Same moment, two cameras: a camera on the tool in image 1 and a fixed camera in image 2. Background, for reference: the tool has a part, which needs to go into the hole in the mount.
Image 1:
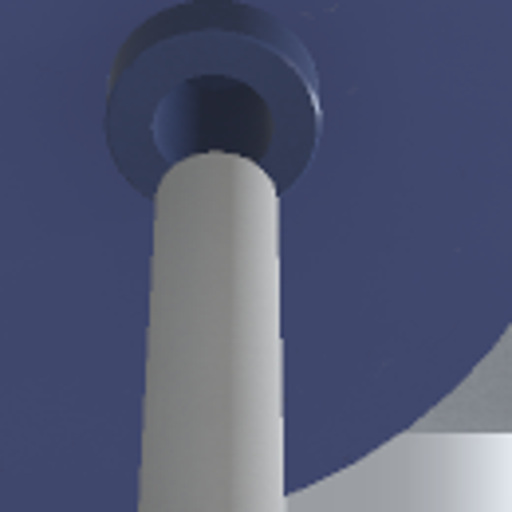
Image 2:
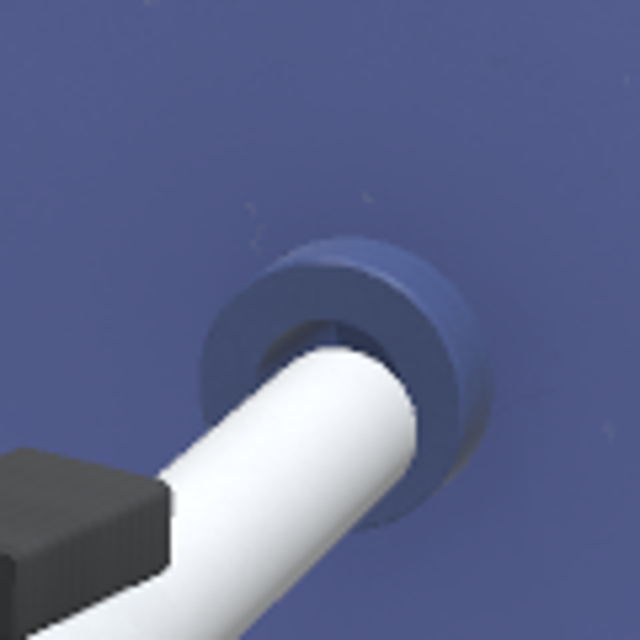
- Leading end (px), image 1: (216, 203)
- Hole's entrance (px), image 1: (212, 128)
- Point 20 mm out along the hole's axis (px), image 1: (211, 232)
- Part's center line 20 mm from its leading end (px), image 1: (214, 324)
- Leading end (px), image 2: (339, 426)
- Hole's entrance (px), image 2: (329, 396)
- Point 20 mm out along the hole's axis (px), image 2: (240, 461)
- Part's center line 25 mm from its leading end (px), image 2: (241, 515)
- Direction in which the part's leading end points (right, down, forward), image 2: [0.33, -0.21, 0.92]
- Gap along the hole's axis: 8.5 mm
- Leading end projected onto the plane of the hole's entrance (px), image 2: (375, 398)
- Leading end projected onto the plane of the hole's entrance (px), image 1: (217, 160)
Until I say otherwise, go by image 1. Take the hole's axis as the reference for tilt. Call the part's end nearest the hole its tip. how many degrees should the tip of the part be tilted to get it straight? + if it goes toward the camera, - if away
-3°
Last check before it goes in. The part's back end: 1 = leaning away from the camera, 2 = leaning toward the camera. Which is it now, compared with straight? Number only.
1
